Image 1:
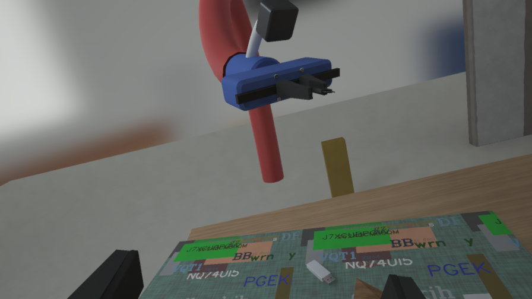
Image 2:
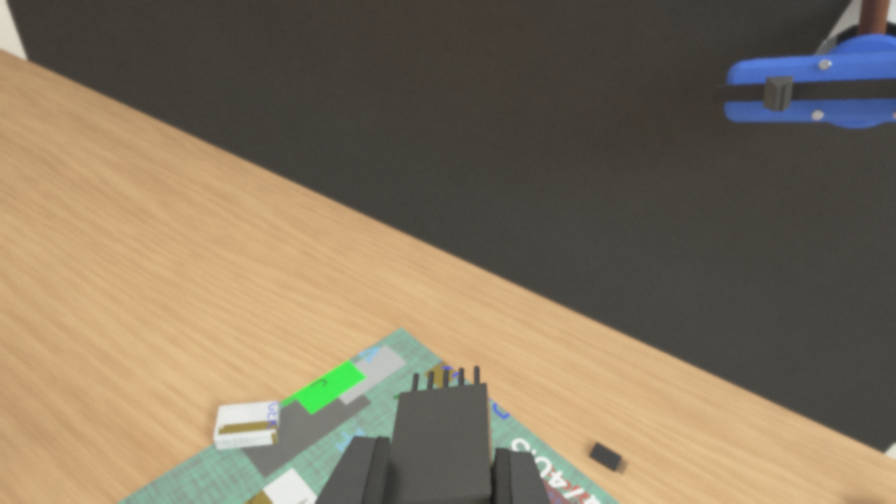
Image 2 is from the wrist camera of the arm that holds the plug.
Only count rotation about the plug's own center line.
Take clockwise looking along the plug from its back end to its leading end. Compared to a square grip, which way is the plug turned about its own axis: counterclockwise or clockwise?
counterclockwise

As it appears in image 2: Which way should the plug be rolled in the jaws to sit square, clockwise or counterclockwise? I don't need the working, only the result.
clockwise
